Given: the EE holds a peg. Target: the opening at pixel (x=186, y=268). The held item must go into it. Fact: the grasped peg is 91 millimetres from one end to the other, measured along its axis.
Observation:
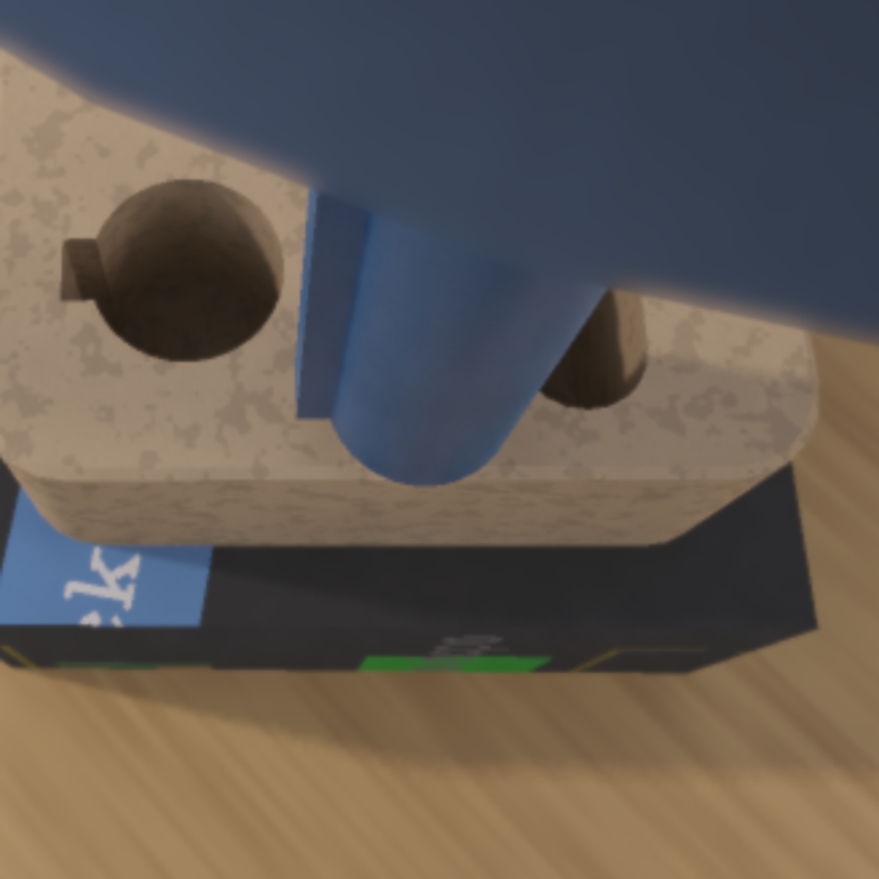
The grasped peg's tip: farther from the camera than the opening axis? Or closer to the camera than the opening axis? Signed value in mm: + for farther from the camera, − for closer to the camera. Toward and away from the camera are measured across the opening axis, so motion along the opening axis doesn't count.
-14

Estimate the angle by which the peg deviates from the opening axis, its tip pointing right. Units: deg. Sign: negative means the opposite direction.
0

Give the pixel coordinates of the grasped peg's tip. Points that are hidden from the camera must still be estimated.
(419, 393)

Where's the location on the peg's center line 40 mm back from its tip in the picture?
(465, 276)

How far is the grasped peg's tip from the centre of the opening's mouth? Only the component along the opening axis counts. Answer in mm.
5 mm

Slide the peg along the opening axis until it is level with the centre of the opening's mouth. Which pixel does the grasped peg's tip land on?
(415, 403)

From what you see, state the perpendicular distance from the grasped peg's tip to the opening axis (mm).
32 mm
